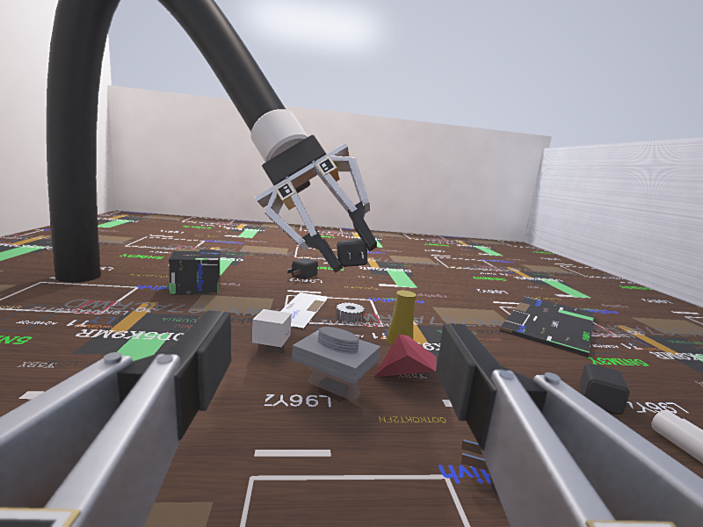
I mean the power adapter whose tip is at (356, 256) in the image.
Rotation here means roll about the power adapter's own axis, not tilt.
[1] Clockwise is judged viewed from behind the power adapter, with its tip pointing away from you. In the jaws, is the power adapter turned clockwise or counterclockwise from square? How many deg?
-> Counterclockwise, 27.8°
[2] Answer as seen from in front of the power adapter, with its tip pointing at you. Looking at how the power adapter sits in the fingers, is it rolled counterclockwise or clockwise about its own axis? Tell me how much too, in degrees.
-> Clockwise, 27.8°
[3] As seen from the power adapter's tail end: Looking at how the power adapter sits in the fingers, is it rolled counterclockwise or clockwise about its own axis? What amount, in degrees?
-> Counterclockwise, 27.8°
